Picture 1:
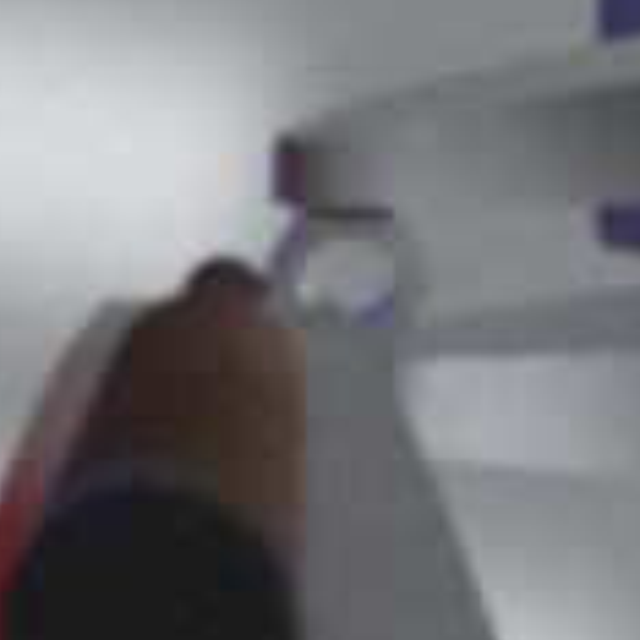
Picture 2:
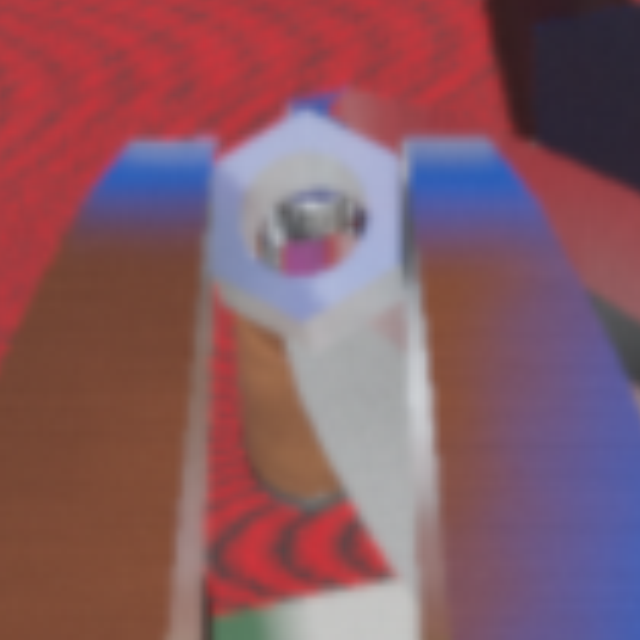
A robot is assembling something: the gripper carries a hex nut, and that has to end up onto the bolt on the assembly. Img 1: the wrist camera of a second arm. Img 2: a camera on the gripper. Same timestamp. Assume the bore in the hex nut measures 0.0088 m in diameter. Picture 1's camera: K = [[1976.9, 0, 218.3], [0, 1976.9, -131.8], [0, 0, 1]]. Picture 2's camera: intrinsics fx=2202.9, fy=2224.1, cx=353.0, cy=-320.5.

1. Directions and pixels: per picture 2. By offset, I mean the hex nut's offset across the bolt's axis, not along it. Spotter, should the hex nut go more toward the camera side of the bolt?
No
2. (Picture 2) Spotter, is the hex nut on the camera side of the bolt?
Yes
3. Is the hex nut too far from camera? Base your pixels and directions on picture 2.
No
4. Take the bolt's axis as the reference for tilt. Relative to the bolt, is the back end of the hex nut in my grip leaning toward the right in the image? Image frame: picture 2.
No
